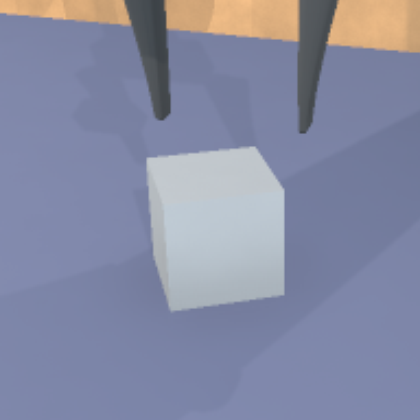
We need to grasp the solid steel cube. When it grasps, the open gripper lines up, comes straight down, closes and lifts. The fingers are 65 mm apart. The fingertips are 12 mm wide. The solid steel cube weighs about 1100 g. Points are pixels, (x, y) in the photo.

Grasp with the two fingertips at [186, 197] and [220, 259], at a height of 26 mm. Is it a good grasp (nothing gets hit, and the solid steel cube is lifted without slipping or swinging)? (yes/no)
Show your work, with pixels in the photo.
Way in: clear.
The fingers overlap it by 25 mm from their tips.
Width at the pads: 51 mm
Once gripped, the pads press on it head-on.
Weight: about 1100 g
Center of mass: [214, 225], 6 mm horizontally from the middle of where it's gripped
The pads can hold that.
Answer: yes
